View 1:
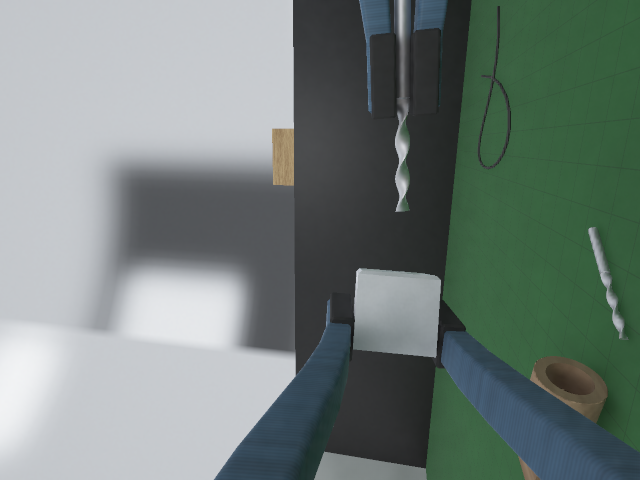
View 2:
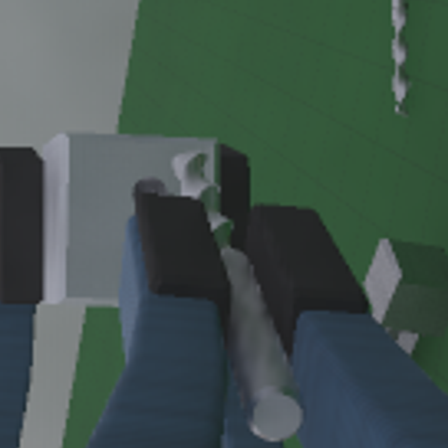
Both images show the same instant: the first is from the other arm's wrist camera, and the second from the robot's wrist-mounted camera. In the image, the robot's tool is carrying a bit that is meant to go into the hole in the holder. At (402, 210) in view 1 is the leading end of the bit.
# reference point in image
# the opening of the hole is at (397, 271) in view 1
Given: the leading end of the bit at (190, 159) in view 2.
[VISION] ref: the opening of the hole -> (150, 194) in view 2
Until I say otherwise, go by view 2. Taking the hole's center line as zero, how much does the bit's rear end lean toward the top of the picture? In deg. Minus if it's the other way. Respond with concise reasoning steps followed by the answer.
Leading end at (190, 159)
50 mm back along its center line: (266, 384)
If it were straight, that would be at (364, 93)
The difference has a component of 290.1 px toward the bottom of the picture
At about 14.6 px/mm, that's 290.1 / 14.6 = 19.9 mm
Its rear end leans asin(19.9 / 50) = 23° that way, so its leading end points toward the top of the picture
=> -23

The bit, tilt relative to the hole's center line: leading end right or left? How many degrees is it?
right, 8 degrees

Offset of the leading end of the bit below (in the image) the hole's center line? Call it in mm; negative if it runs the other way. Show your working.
Leading end at (190, 159), hole at (150, 194)
Gap along the axis ≈ 17.4 mm
Pushed straight in, it lands at (155, 173)
Its miss has a component of 21.5 px toward the top of the picture
Scale that way ≈ 8.23 px/mm
Offset = 21.5 / 8.23 = 2.6 mm
=> -2.6
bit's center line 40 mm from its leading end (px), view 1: (402, 55)
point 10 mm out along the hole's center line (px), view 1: (399, 235)
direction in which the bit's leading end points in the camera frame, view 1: [0.08, 0.93, 0.35]
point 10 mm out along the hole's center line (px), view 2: (169, 188)
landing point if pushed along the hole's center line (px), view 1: (398, 271)
